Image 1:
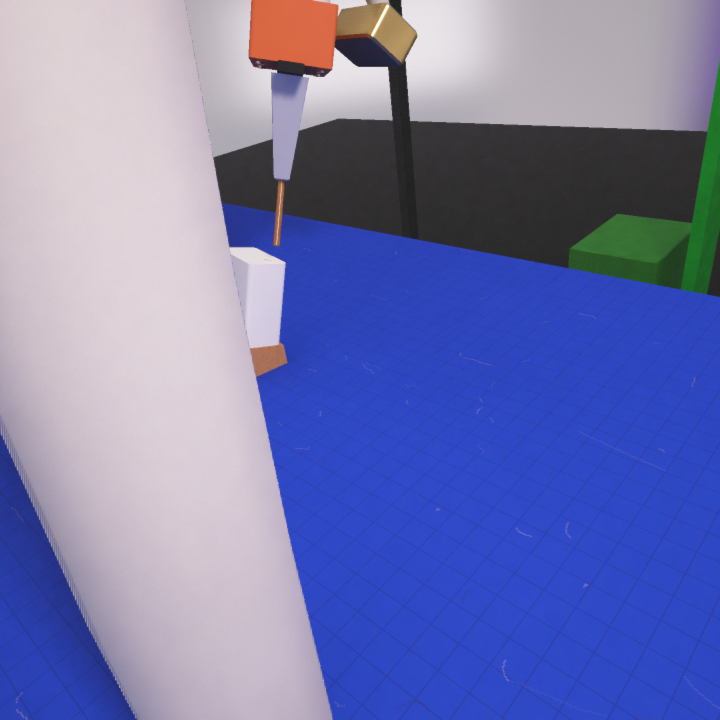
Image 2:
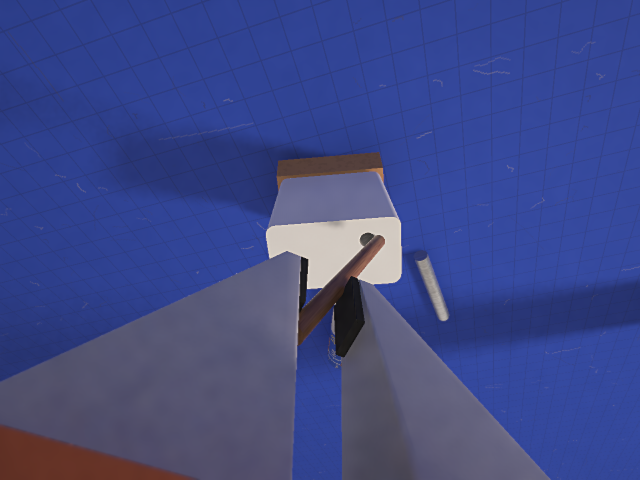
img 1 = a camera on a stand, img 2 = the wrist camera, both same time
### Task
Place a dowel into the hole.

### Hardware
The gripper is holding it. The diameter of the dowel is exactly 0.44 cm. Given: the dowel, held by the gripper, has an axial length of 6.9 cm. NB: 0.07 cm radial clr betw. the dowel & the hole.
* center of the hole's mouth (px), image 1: [267, 259]
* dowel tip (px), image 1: [276, 245]
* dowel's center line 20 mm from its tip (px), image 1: [278, 215]
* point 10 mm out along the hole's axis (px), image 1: [268, 244]
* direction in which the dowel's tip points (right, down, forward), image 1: [-0.08, 1.00, -0.03]
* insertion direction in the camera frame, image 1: [-0.12, 0.93, 0.36]
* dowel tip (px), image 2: [378, 241]
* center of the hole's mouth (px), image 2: [367, 240]
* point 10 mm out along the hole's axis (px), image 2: [370, 253]
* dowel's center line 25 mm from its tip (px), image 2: [358, 263]
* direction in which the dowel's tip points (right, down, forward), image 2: [0.36, -0.24, 0.90]
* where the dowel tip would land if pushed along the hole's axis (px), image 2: [375, 229]
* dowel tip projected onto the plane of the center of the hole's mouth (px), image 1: [275, 260]
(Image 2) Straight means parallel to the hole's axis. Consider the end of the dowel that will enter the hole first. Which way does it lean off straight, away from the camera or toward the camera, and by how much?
Away from the camera, 16°
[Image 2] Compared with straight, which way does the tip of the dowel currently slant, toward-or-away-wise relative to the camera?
Away from the camera
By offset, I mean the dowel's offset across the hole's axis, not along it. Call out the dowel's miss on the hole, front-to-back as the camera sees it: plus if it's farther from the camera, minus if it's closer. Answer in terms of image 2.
-3.5 mm
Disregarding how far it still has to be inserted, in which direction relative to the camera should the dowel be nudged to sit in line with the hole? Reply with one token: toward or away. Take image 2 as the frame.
away
